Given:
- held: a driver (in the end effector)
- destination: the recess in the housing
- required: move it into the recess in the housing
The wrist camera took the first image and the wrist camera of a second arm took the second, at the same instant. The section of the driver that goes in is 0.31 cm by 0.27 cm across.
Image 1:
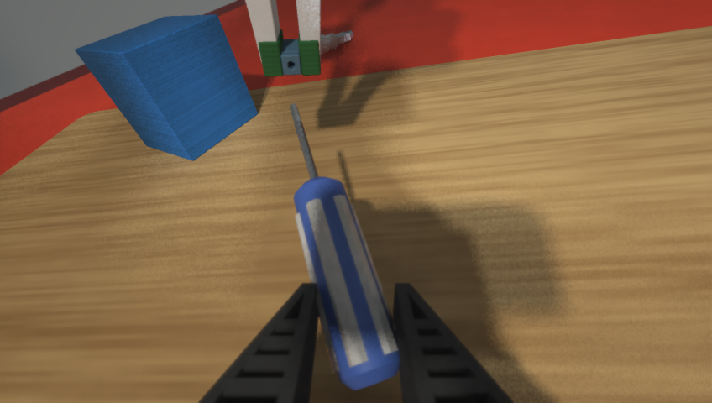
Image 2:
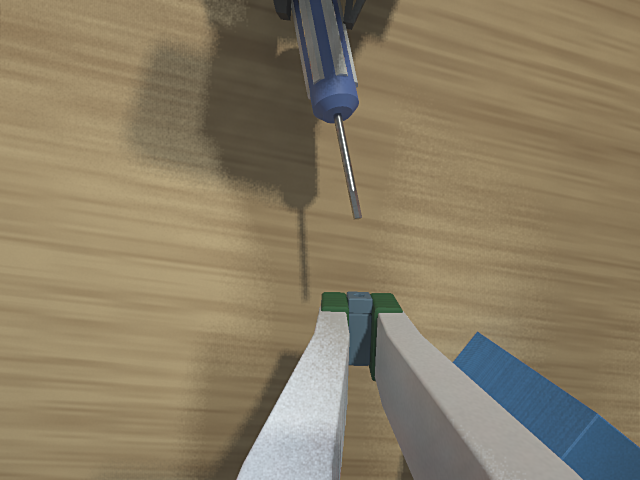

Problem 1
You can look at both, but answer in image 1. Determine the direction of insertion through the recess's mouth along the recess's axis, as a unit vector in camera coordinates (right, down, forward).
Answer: [-0.12, -0.69, 0.71]

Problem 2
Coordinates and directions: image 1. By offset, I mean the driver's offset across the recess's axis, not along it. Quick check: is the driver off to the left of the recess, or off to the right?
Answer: It's off to the right.

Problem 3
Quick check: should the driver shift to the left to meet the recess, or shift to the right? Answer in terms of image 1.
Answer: It should shift to the left.

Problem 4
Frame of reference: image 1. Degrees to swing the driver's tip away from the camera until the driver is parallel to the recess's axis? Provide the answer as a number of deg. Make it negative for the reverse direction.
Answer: 14

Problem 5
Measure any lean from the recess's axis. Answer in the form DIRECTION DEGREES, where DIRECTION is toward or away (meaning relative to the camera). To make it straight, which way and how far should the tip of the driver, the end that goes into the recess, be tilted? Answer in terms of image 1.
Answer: away 14

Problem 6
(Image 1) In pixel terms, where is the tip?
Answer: (293, 106)

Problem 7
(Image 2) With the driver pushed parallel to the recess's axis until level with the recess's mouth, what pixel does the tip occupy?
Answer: (355, 289)

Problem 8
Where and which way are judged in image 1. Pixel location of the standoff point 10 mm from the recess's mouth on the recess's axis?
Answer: (290, 74)

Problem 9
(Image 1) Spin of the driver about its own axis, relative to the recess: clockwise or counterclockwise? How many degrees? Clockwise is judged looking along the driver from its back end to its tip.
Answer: Unclear from this view: somewhere between 7° clockwise and 26° counterclockwise. I'd look again from closer, or from another side.

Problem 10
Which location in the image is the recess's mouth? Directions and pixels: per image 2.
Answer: (359, 295)

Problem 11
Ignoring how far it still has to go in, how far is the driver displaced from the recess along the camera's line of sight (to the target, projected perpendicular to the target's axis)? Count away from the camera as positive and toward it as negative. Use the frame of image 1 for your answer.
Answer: +6.3 mm

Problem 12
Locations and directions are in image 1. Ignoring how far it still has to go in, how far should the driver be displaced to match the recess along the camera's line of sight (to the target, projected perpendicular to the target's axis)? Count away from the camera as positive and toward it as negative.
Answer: -6.3 mm

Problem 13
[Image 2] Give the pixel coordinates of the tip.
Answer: (357, 218)

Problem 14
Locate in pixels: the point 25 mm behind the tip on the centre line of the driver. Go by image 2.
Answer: (344, 152)

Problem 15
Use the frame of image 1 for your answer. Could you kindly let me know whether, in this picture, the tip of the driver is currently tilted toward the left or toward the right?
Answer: The tip is tilted toward the left.

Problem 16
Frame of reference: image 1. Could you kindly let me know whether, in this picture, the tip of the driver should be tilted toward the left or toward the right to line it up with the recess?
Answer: The tip should be tilted toward the right.

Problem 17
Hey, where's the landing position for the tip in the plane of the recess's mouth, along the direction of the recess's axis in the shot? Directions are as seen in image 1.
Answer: (294, 80)

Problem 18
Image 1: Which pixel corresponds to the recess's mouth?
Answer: (291, 65)

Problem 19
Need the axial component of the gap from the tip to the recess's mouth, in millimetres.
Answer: 25.8

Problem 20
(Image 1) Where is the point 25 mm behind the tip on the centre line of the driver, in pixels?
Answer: (307, 153)

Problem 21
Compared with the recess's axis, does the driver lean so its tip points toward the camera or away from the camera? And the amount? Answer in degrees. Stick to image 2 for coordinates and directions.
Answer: 15° toward
